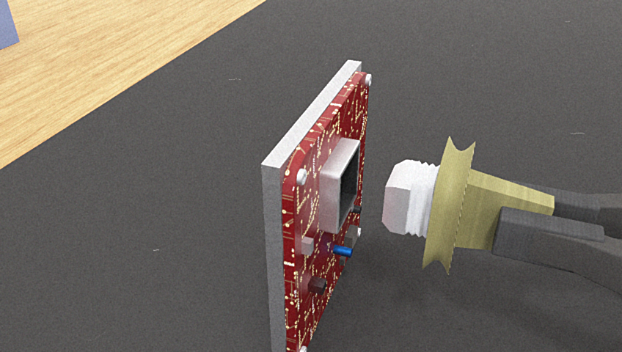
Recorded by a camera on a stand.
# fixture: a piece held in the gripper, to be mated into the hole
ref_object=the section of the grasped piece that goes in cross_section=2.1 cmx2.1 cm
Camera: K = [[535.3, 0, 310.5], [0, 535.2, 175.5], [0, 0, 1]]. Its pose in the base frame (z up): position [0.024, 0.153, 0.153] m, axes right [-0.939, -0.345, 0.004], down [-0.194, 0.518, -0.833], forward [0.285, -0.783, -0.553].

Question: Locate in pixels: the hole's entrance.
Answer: (349, 186)
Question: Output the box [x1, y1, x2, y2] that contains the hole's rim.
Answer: [339, 147, 358, 227]
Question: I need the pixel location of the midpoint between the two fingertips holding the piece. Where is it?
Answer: (498, 215)
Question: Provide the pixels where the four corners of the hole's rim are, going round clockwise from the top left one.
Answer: (358, 147), (355, 194), (339, 227), (341, 177)
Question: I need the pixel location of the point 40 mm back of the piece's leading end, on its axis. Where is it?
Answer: (492, 214)
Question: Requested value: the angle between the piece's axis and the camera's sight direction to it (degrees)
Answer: 82°
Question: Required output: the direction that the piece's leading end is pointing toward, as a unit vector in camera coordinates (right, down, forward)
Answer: [-0.94, -0.19, 0.29]
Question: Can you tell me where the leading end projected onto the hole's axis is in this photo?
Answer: (387, 194)
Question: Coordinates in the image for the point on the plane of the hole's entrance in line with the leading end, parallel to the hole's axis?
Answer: (350, 185)
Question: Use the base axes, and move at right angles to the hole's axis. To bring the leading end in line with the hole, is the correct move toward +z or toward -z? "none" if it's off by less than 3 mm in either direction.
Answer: none
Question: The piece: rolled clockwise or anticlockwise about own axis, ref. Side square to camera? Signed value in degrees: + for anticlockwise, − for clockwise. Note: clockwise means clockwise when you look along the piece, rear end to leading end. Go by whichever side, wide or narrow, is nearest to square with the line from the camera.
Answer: 34
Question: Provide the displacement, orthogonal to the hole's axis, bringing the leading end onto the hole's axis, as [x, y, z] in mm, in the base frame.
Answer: [0.0, 1.8, 0.3]
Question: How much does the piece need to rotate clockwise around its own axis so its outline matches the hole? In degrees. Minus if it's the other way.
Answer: -1
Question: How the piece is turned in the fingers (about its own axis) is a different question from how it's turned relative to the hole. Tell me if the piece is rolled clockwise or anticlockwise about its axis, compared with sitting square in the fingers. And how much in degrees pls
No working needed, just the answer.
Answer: 0°
